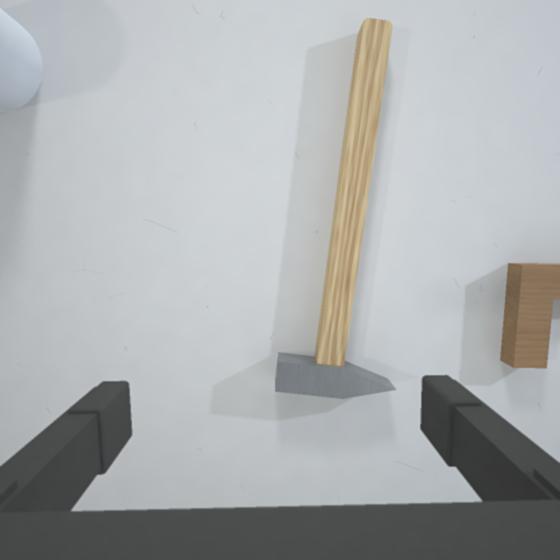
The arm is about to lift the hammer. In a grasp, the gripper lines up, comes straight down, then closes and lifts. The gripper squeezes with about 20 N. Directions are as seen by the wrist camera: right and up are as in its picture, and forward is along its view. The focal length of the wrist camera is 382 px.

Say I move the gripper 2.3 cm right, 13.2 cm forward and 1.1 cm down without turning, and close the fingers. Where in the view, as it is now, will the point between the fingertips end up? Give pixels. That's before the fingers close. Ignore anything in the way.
(312, 357)

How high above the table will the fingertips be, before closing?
1.8 cm

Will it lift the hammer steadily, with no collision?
No

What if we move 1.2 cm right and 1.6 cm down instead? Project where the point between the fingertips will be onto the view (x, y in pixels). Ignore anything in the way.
(315, 457)

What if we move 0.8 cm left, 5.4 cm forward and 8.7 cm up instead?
(259, 175)

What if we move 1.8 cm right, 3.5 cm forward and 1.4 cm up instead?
(322, 342)
